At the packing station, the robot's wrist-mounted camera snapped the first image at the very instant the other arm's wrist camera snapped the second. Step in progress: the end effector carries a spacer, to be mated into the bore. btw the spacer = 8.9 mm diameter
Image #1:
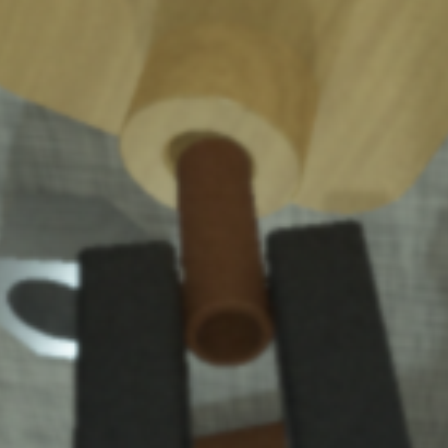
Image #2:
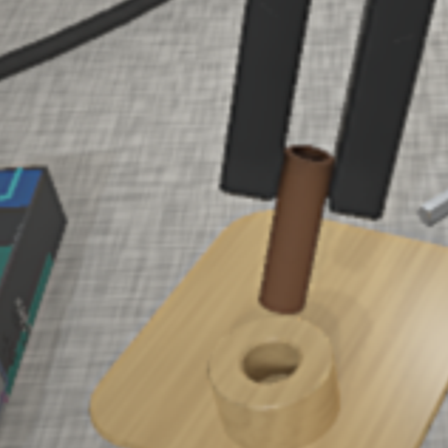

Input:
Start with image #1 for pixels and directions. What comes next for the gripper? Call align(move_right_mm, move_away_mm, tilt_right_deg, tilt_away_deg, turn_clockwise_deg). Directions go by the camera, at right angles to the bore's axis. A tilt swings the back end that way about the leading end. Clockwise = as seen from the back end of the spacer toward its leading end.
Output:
align(-0.6, 8.1, -12, 19, 0)
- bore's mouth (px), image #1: (209, 162)
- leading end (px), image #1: (212, 169)
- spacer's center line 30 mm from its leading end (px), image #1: (228, 332)
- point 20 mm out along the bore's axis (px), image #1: (172, 288)
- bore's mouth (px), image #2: (270, 359)
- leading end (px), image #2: (281, 302)
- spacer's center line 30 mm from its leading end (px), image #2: (309, 157)
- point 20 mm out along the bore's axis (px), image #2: (253, 282)
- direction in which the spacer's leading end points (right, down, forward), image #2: [-0.23, 0.85, 0.47]
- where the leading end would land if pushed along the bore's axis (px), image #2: (287, 330)
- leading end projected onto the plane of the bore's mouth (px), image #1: (225, 123)

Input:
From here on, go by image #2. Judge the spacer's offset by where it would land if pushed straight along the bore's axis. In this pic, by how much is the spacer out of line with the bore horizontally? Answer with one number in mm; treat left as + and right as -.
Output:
-4.3 mm
